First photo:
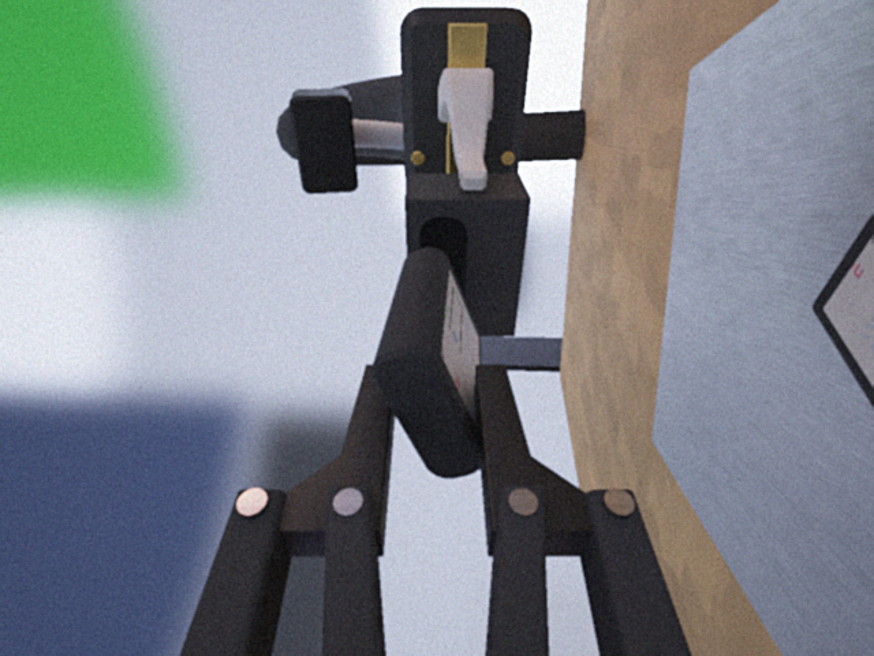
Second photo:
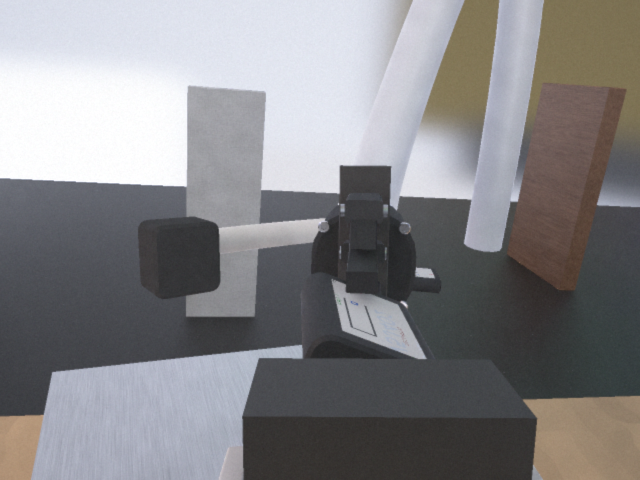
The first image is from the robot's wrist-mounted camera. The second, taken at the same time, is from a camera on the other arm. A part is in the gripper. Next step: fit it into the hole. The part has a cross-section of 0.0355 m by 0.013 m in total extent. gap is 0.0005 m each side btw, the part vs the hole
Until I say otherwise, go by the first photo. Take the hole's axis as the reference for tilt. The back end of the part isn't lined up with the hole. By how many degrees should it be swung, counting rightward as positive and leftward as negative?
+4°
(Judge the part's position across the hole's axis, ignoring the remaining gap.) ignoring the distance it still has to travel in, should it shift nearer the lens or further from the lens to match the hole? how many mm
nearer the lens, 2 mm
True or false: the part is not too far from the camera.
False
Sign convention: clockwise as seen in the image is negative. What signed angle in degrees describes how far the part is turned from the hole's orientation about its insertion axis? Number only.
22
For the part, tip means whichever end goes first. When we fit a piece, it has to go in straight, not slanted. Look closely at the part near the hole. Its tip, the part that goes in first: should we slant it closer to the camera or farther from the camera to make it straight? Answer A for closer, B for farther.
A
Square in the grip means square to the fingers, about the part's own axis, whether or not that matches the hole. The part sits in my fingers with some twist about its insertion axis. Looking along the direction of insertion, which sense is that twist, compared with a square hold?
Counterclockwise
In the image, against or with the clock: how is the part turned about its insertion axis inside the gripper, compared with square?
against the clock
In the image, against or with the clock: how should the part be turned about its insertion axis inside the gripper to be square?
with the clock
